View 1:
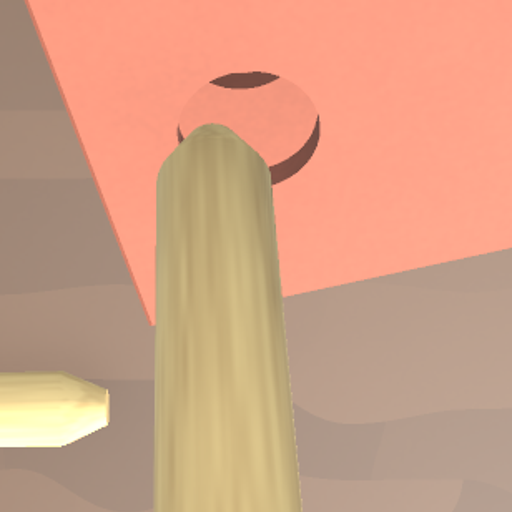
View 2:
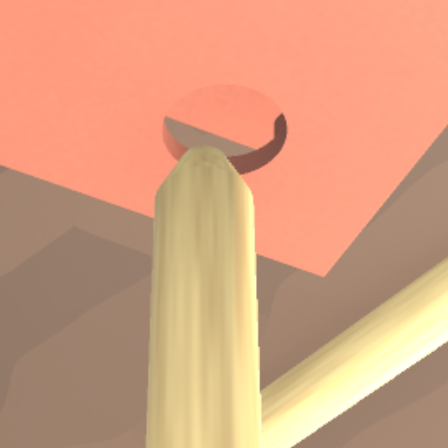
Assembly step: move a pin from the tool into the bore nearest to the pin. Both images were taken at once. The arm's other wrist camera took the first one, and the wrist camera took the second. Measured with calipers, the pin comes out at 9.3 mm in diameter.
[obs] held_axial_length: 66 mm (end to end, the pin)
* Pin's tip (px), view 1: [212, 144]
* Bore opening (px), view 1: [248, 131]
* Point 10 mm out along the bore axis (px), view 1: [254, 203]
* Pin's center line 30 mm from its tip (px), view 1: [223, 398]
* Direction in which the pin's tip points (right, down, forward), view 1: [-0.02, -0.57, 0.82]
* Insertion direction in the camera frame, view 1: [-0.02, -0.57, 0.82]
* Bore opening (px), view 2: [224, 131]
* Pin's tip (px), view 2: [203, 161]
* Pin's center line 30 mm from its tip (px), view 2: [203, 415]
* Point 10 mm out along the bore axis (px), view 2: [225, 205]
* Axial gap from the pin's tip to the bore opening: 1.7 mm
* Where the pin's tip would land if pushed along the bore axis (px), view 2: [203, 149]
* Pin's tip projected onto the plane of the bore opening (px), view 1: [211, 133]
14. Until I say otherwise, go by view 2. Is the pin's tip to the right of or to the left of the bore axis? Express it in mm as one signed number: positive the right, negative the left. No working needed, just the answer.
-2.0
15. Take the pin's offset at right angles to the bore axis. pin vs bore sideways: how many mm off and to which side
2.0 mm, left
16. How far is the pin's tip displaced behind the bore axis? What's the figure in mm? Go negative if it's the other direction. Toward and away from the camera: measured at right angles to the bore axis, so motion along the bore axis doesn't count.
+2.4
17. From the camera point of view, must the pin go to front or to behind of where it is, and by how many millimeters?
To front, 2.4 mm
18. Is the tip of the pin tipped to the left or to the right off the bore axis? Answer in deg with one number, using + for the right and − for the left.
0
